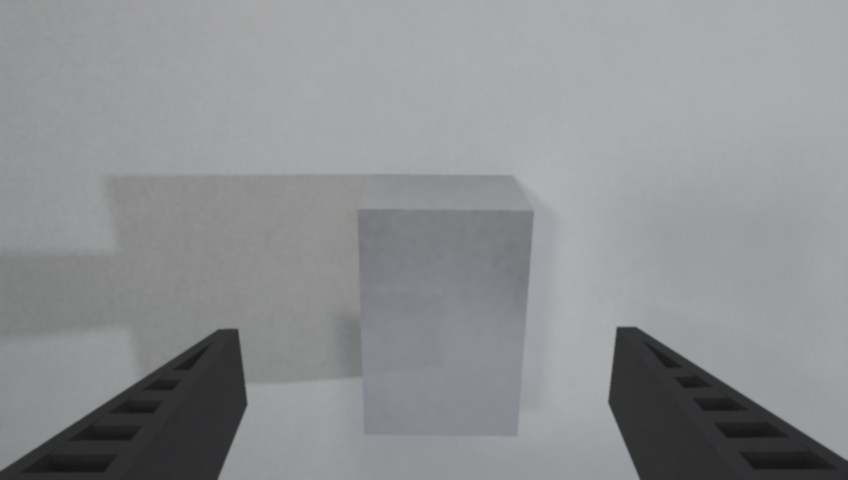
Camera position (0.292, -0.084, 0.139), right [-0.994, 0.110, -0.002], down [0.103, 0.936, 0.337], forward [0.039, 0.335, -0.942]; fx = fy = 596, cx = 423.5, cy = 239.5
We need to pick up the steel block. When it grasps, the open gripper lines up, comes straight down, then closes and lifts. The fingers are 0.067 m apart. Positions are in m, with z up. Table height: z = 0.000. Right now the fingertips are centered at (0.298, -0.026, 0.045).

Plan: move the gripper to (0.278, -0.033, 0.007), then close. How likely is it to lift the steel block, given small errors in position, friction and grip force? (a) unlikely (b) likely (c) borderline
c
